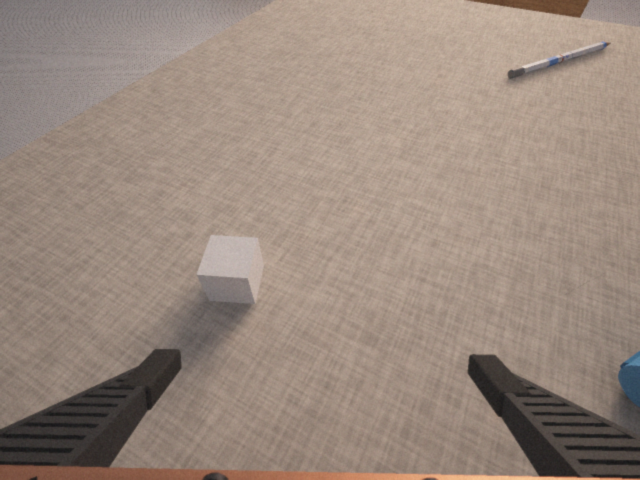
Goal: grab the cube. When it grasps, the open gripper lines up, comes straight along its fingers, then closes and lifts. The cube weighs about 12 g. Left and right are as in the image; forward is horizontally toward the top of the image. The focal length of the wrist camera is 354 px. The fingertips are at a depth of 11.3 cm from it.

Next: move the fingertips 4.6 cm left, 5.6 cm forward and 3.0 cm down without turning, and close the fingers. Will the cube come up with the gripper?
Yes

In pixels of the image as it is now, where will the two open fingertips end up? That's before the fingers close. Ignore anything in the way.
(133, 268) and (320, 271)

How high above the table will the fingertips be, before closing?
1.8 cm
